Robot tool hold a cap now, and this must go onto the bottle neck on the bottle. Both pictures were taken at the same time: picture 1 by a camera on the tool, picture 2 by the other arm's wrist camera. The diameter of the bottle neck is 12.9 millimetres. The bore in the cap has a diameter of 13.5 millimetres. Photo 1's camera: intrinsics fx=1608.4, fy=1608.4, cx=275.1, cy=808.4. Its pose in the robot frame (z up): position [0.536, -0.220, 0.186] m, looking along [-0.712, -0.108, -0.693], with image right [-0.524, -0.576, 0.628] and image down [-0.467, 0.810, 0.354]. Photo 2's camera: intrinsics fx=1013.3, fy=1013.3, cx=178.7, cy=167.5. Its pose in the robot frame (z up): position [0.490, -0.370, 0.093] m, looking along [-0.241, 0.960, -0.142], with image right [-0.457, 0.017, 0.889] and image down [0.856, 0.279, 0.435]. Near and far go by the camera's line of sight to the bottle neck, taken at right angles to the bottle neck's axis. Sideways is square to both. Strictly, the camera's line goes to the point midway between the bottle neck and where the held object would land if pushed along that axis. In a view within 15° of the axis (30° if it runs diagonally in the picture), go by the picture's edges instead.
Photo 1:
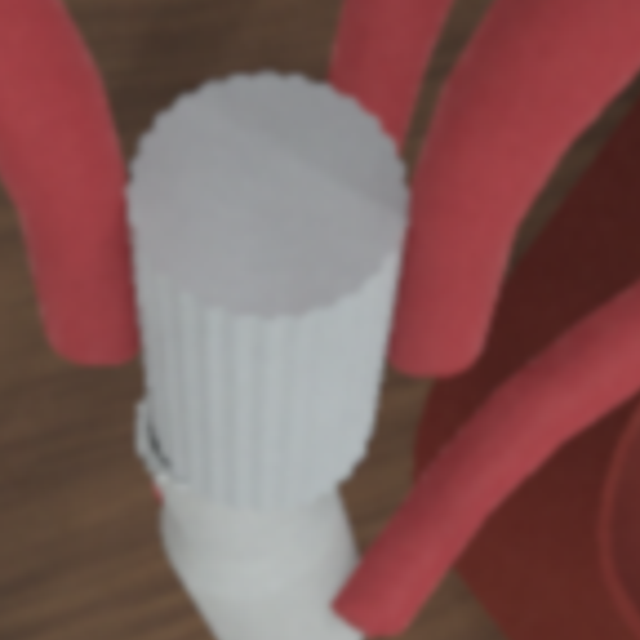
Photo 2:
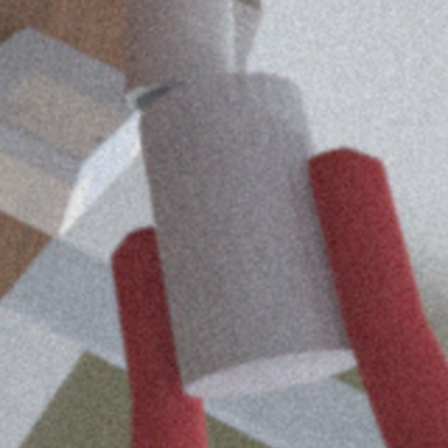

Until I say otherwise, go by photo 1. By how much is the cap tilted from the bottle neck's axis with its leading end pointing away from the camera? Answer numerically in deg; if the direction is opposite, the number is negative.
5

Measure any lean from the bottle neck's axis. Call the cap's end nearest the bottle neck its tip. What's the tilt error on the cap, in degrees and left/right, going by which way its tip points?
10° left

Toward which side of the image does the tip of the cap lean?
Left

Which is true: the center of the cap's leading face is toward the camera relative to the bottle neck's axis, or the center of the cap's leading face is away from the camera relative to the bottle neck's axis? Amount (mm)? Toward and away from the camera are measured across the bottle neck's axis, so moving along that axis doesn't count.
2.4 mm toward

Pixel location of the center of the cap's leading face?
[261, 410]

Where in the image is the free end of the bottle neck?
[206, 421]

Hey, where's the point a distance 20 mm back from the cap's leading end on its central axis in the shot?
[265, 278]

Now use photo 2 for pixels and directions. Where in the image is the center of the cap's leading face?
[219, 112]

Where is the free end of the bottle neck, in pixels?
[179, 103]

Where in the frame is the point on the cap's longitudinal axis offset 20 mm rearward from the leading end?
[254, 280]

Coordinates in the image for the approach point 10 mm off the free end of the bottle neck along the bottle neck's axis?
[179, 186]

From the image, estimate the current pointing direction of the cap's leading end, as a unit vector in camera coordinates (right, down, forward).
[-0.17, -0.91, 0.38]

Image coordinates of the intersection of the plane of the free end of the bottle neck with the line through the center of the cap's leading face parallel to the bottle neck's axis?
[219, 95]

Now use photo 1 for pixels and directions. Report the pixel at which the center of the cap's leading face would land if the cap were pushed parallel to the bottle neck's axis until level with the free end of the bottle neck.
[266, 422]
